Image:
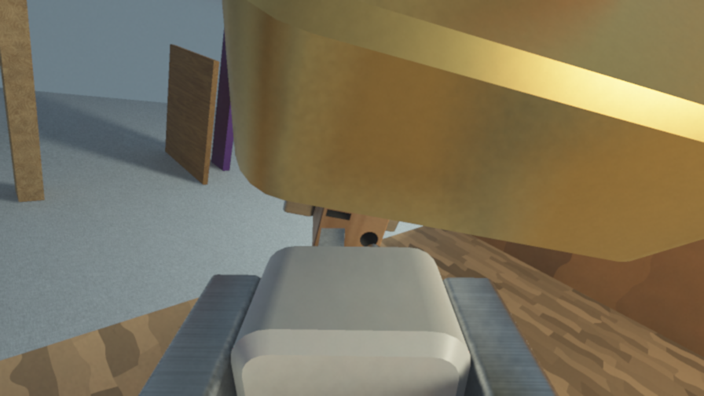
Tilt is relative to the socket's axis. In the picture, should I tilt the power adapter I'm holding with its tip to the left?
Yes
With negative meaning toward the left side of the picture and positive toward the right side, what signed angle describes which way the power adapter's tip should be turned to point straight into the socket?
-5°
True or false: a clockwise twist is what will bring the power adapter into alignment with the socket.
True
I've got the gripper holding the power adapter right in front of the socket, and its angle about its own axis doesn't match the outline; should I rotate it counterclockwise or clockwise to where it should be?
Rotate it 14° clockwise.
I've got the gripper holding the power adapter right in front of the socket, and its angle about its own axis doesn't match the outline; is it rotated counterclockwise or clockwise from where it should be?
It's rotated 14° counterclockwise from where it should be.
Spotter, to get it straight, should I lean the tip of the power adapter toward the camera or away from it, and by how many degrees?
Toward the camera, 3°
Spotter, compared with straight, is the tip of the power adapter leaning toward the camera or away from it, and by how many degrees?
Away from the camera, 3°
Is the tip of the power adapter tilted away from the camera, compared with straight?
Yes
